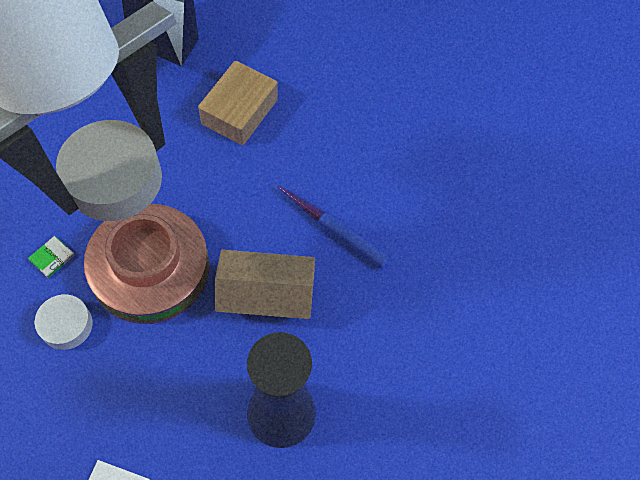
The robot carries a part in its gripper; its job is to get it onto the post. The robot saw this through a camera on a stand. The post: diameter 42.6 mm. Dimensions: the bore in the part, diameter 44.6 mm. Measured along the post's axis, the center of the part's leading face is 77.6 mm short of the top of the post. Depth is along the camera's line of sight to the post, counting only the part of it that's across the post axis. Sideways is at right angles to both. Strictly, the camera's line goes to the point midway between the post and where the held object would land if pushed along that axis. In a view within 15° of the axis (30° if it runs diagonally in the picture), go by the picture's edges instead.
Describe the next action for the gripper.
It's lined up and straight, so guide it straight on.
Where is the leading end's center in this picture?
(114, 179)
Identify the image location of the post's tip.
(140, 245)
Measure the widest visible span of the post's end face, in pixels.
70 px
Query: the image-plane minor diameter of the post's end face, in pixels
61 px
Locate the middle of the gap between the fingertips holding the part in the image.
(115, 177)
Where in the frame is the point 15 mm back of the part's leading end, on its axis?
(107, 163)
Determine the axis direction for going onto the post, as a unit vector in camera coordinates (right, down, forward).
[-0.04, 0.43, 0.90]
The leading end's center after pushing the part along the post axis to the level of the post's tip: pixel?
(141, 245)
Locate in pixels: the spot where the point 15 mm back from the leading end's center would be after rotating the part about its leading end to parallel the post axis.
(107, 163)
